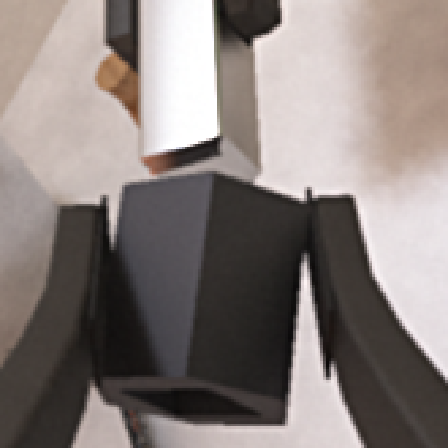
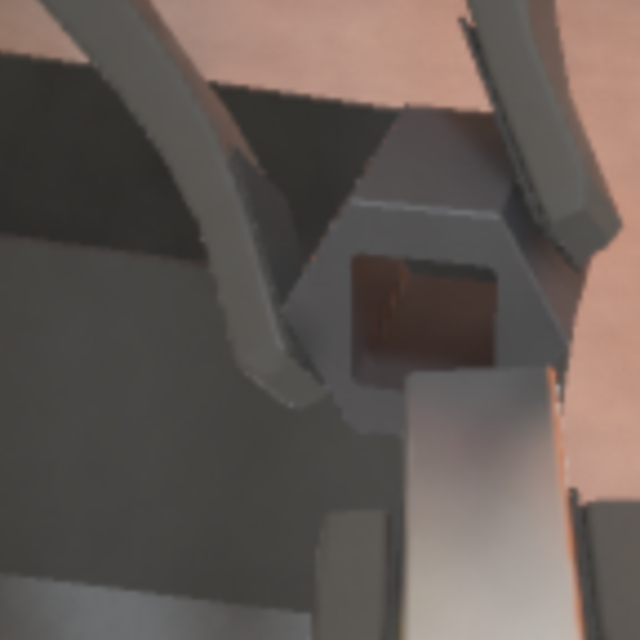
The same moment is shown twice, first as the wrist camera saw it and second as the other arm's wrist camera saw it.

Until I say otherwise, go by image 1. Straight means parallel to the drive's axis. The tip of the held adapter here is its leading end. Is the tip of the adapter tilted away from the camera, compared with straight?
No
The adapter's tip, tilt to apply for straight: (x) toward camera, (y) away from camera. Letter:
y
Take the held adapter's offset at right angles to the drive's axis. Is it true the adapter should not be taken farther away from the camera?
No
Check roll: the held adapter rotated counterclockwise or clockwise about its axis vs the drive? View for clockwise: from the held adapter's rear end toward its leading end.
Counterclockwise
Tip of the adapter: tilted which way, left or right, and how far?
9° to the right
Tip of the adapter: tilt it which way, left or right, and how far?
9° to the left
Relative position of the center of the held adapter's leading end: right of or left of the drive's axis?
Right
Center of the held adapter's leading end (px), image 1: [218, 212]
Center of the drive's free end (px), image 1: [202, 179]
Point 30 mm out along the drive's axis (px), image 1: [209, 393]
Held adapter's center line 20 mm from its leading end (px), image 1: [197, 365]
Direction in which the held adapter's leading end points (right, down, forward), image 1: [0.12, -0.93, 0.34]
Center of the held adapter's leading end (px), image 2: [423, 327]
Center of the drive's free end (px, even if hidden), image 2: [482, 424]
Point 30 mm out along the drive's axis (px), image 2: [475, 278]
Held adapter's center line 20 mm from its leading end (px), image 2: [461, 238]
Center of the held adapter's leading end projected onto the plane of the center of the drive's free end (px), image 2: [422, 372]
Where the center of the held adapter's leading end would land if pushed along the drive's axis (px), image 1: [215, 153]
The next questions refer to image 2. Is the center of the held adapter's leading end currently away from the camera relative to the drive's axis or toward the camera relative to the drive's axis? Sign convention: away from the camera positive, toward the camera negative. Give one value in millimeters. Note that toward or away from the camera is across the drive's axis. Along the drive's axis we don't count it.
-5
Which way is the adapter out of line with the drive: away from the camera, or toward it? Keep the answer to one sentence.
It is out of line toward the camera.
